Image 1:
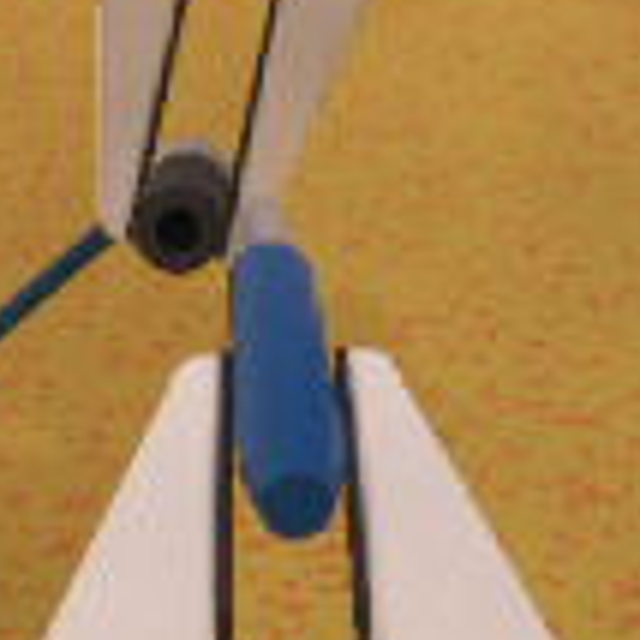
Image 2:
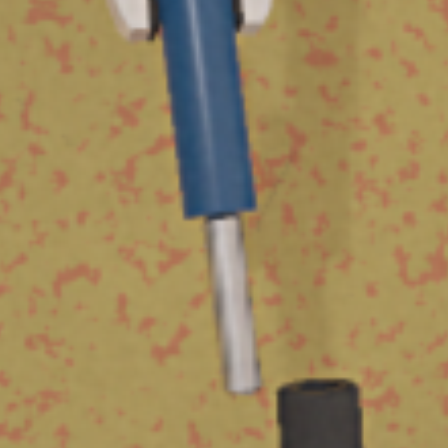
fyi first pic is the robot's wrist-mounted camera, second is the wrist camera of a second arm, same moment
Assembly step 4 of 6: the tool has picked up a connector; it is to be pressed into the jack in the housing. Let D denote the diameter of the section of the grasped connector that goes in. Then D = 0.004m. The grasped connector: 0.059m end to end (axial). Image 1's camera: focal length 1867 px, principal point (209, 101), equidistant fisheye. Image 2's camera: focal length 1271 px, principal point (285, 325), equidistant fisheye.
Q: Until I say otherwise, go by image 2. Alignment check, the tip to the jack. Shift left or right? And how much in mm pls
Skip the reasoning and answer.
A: Right, 7.5 mm

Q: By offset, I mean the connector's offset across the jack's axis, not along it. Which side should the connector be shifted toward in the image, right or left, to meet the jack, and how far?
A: Right, 7.5 mm

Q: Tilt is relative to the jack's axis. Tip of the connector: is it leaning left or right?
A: Right.

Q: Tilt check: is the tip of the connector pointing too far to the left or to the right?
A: right

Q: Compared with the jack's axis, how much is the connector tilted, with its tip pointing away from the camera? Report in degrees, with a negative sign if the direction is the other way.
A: -7

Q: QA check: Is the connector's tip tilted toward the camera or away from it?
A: The tip is tilted 7° toward the camera.

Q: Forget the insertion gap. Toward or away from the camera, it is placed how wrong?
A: Too much toward the camera

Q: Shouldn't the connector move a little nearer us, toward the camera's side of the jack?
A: No

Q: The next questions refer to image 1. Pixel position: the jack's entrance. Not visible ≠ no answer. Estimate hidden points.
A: (177, 230)

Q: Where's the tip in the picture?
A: (262, 216)

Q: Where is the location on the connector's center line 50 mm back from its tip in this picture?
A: (289, 445)

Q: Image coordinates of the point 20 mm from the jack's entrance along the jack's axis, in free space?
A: (167, 276)

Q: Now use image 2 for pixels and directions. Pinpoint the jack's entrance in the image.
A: (317, 386)

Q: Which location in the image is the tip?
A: (243, 394)

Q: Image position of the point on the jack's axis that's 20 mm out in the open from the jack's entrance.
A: (306, 190)

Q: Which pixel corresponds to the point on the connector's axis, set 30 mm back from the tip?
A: (205, 95)

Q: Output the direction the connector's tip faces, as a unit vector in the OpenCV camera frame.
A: [0.13, 0.99, 0.04]

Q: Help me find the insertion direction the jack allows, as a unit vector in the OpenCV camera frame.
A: [0.06, 0.98, 0.16]

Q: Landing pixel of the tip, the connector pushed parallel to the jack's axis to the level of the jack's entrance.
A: (243, 397)

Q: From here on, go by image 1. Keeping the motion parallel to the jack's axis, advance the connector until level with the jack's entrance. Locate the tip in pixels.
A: (262, 215)

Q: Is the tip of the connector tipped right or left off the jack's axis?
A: Left

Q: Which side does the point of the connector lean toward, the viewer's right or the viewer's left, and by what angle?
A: The viewer's left, 2°

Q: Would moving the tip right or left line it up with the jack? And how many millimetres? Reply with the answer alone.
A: Left, 7.9 mm

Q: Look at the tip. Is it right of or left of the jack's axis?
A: Right
